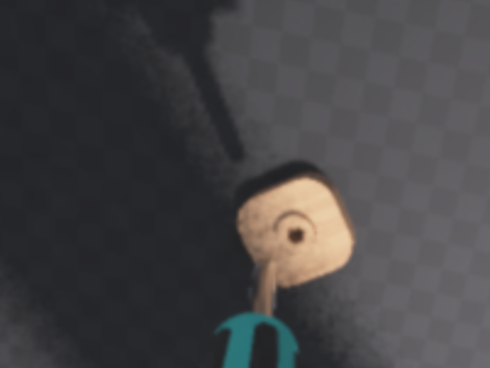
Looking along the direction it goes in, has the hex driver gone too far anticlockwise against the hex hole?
No
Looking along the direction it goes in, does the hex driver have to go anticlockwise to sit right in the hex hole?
Yes
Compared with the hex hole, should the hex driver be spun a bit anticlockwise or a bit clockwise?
anticlockwise
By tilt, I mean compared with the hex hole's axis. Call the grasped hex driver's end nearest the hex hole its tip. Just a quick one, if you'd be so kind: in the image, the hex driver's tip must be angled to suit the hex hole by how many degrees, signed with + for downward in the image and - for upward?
-6°
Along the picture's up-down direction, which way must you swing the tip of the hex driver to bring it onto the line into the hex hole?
Upward
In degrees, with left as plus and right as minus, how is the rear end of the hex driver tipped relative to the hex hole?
-11°
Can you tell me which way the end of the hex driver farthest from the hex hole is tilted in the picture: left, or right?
Right
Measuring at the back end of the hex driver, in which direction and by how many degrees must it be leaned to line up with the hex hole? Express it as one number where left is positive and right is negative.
+11°
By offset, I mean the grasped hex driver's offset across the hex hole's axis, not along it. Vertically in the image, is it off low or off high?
High
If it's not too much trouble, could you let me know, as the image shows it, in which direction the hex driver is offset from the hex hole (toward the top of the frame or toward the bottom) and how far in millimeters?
Toward the top of the frame, 2 mm
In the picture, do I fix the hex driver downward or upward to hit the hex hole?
Fix it downward in the picture.
